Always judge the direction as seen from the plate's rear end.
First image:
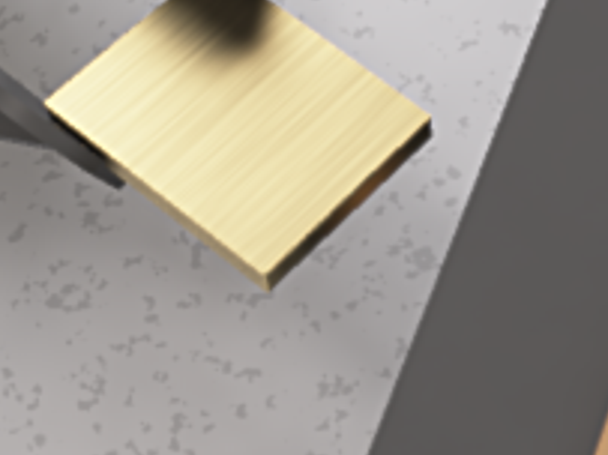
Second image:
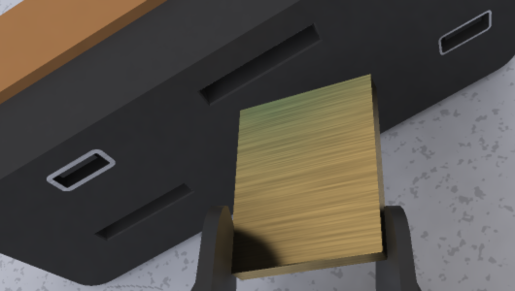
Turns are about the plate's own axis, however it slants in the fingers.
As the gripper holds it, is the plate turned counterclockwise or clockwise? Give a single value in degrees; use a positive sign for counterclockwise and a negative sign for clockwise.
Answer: 23
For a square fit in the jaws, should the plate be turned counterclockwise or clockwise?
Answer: Clockwise
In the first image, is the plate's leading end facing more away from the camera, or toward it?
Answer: Toward
